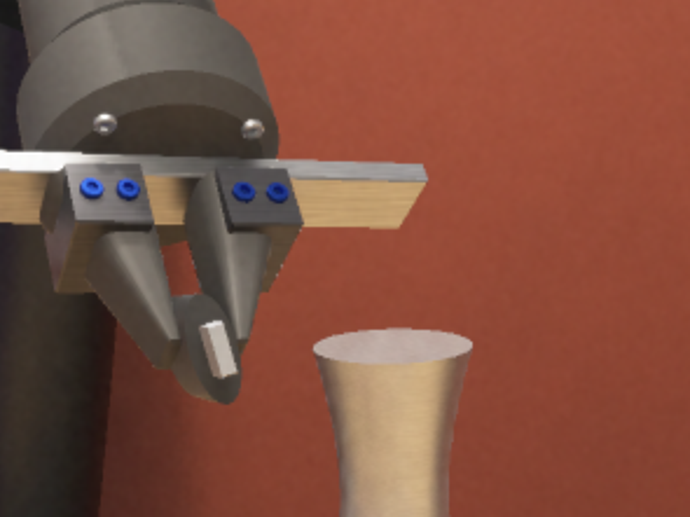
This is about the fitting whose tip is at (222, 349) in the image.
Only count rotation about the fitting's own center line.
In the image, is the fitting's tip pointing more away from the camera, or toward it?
Toward
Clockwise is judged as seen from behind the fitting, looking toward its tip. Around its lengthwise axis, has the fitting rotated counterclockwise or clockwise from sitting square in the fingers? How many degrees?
Clockwise, 16 deg
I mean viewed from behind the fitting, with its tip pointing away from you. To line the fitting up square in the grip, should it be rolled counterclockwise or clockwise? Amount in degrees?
Counterclockwise, 16 deg
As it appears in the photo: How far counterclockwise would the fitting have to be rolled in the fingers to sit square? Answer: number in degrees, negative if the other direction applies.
-16
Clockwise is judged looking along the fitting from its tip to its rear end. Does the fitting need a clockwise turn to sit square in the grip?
Yes
